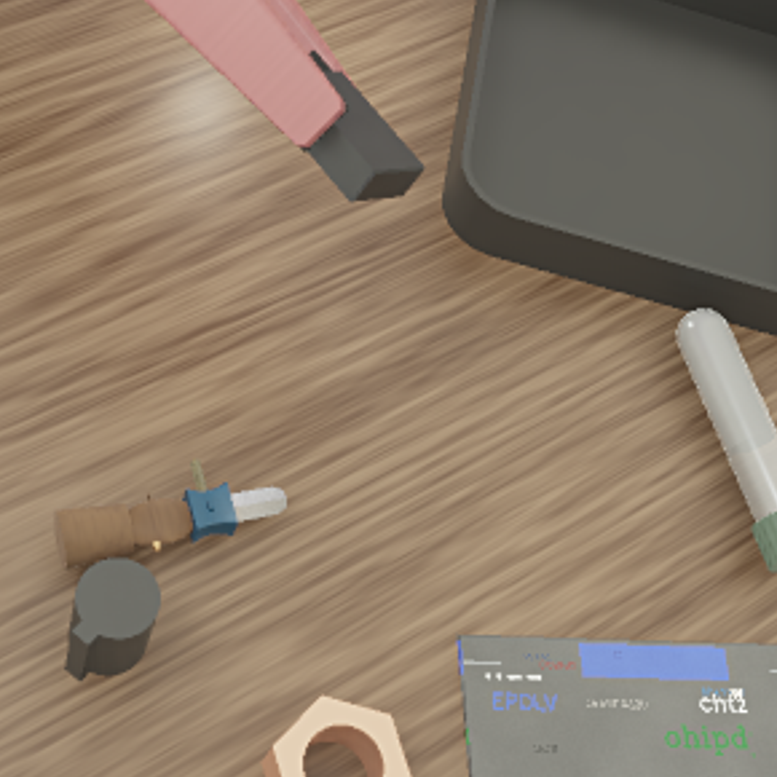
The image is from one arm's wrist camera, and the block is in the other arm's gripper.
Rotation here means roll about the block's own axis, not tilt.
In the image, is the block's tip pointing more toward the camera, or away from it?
Toward
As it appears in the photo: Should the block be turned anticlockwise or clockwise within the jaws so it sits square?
Clockwise
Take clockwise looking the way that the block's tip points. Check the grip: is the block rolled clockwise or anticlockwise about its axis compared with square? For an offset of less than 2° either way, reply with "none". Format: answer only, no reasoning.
Clockwise
